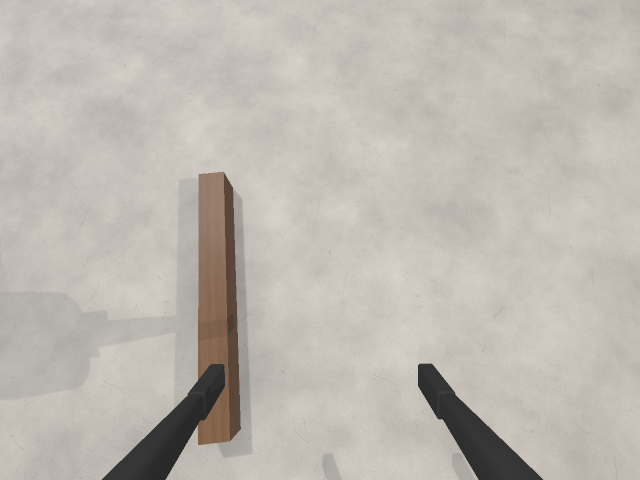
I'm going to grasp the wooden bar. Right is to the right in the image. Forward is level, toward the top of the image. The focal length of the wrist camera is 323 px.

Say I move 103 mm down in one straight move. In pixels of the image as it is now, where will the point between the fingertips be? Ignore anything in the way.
(321, 358)

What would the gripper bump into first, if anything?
Nothing
